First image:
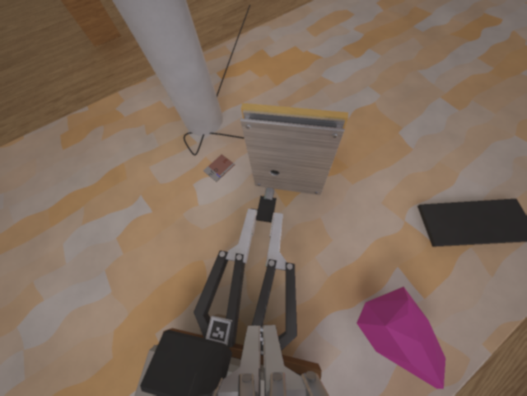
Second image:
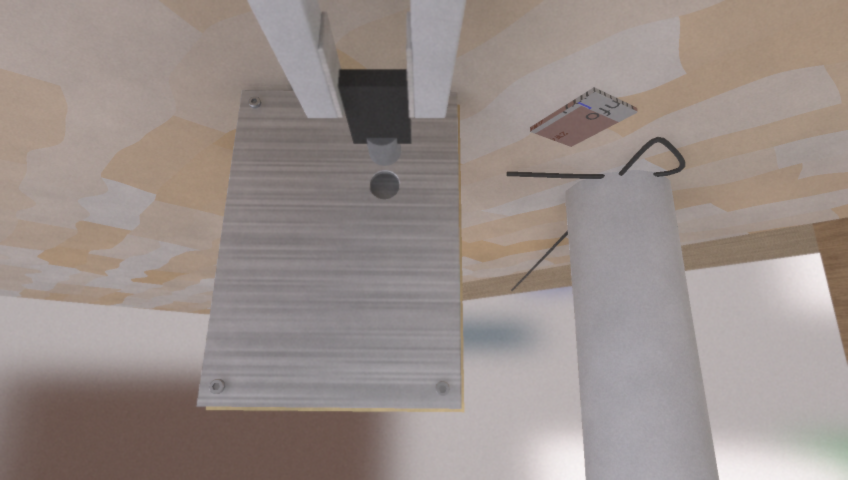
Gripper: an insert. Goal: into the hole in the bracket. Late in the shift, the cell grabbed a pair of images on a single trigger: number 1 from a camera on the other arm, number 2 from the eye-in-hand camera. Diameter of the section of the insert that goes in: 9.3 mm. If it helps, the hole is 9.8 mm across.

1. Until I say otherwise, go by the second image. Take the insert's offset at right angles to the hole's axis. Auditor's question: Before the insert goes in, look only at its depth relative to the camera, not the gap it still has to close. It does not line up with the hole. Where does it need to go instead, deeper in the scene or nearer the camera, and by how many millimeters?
Nearer the camera, 1.9 mm

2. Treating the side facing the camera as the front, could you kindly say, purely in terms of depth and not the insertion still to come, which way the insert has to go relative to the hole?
Toward the front

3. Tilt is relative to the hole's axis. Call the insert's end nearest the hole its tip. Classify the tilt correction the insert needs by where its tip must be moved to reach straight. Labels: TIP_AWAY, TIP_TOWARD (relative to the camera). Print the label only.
TIP_AWAY

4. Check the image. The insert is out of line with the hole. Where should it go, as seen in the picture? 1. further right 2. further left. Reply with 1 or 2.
2

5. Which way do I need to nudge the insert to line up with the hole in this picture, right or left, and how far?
Left, 1.9 mm
